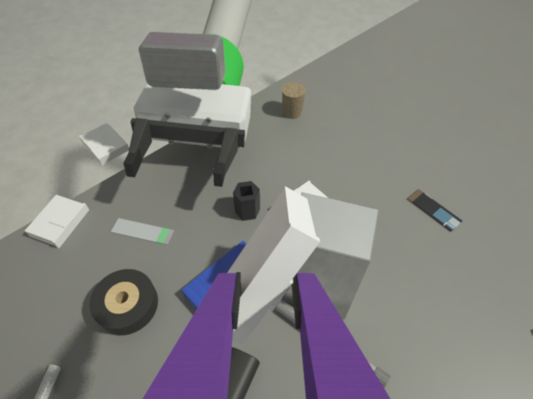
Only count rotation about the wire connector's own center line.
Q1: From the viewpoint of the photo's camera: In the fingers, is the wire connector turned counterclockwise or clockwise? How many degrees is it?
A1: 31 degrees clockwise
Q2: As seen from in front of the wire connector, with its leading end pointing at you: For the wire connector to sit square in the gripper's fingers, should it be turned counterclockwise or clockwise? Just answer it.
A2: clockwise
